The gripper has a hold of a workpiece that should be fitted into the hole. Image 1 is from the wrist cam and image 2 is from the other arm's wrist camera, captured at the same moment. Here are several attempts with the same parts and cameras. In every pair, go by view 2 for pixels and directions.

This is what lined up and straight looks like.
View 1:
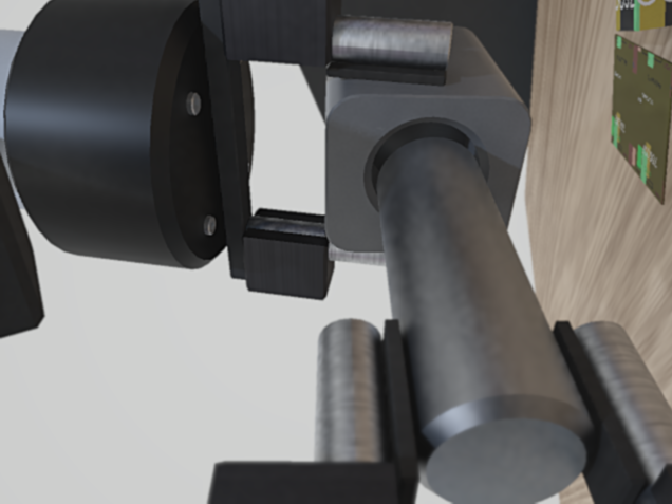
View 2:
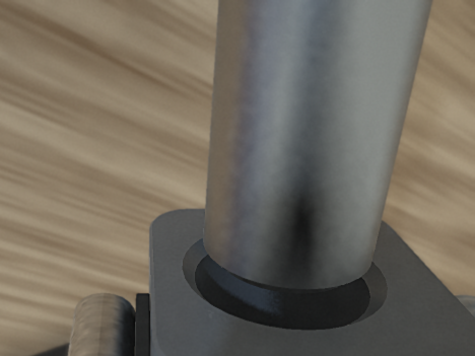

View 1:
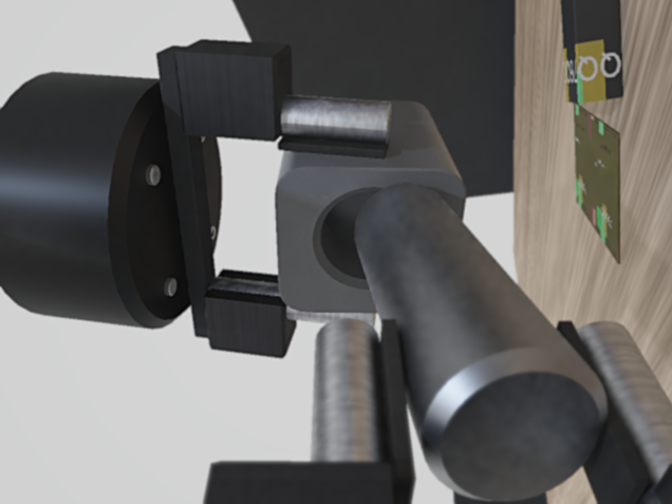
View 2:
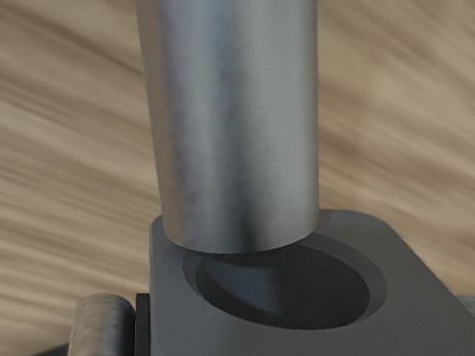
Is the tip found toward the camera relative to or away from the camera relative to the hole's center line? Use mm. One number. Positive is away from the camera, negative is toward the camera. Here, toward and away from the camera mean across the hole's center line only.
5.7

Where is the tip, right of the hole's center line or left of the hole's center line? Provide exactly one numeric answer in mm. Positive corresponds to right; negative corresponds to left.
-7.0

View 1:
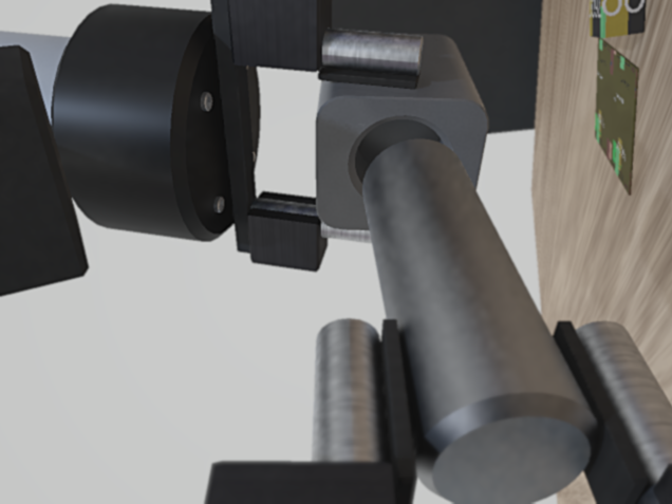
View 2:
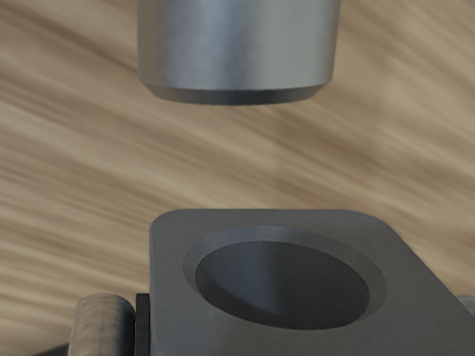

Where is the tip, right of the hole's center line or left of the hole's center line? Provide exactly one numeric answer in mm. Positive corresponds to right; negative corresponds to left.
-9.6
